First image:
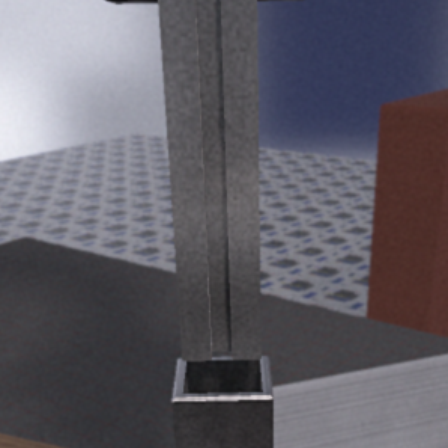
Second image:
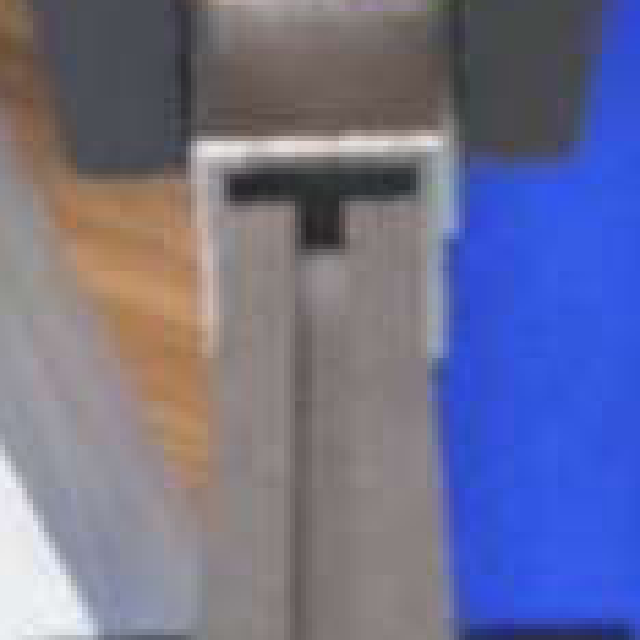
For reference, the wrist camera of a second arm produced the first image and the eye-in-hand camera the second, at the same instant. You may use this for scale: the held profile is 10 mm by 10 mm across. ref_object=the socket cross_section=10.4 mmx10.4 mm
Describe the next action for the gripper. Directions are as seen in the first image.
It's lined up and straight, so slide it straight in.
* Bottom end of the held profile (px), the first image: (222, 344)
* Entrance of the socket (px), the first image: (223, 375)
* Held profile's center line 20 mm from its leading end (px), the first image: (216, 188)
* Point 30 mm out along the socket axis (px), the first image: (215, 139)
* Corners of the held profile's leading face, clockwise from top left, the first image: (186, 330), (258, 328), (261, 359), (182, 361)
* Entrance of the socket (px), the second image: (323, 256)
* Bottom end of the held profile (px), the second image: (323, 290)
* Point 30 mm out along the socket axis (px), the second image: (323, 521)
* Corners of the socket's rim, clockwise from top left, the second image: (222, 170), (417, 163), (421, 339), (232, 346)
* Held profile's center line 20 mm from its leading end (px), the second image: (325, 463)
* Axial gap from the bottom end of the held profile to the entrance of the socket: 5 mm
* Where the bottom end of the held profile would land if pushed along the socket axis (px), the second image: (323, 256)
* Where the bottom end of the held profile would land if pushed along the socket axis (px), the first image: (223, 375)
